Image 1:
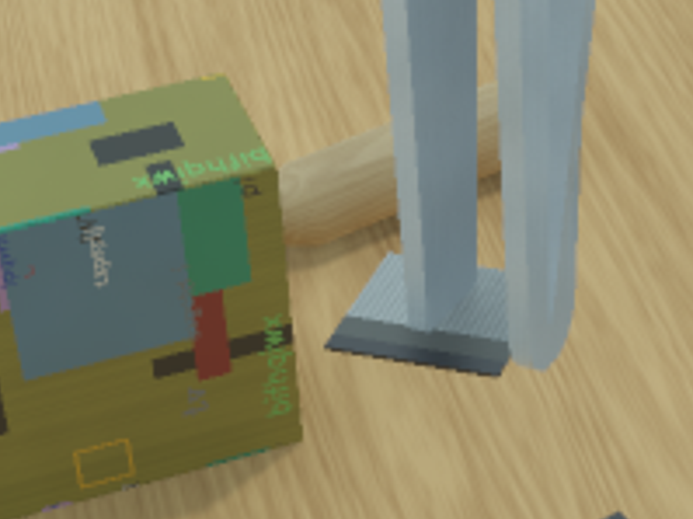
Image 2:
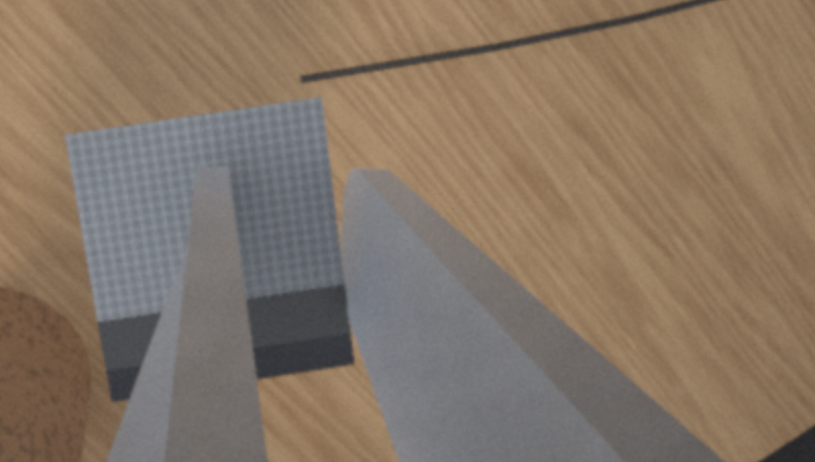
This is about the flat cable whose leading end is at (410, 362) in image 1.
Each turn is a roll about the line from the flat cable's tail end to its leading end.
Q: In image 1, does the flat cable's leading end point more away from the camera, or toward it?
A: toward

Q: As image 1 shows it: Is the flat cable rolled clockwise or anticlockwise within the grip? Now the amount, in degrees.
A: clockwise, 2°

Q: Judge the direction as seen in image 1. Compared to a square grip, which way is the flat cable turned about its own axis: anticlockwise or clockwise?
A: clockwise

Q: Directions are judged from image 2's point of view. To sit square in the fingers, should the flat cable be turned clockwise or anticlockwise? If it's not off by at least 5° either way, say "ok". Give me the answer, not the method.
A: ok

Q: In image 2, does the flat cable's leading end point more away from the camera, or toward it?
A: away
